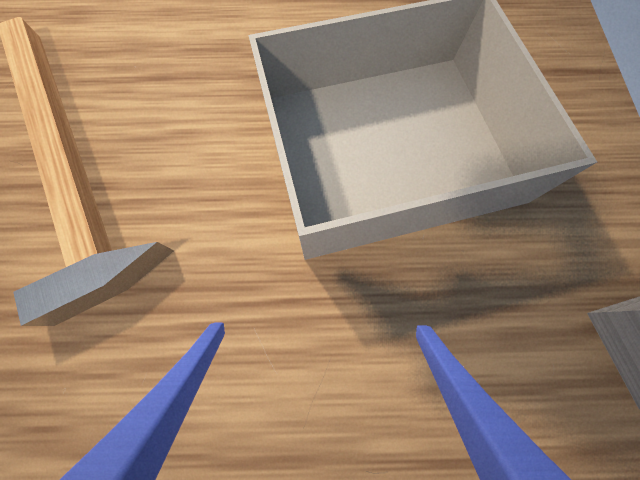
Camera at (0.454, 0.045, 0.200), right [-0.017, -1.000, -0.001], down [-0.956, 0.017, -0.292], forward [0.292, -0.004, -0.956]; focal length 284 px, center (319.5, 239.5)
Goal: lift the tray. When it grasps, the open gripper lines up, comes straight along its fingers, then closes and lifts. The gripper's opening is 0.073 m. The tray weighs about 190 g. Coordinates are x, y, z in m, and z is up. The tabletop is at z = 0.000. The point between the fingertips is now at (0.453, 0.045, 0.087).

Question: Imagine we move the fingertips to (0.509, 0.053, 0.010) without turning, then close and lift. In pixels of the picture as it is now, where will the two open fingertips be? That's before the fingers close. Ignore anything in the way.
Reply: (254, 243) and (359, 244)

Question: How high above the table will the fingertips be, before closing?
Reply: 0.010 m

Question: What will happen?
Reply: A finger hits the tray on the way in.

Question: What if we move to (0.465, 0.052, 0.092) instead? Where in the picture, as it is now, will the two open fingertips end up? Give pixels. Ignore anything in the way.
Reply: (206, 293) and (398, 296)

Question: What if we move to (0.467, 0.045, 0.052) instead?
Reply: (248, 298) and (390, 300)

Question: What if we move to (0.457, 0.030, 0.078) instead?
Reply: (267, 316) and (444, 319)

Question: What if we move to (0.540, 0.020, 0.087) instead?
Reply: (292, 133) and (447, 134)
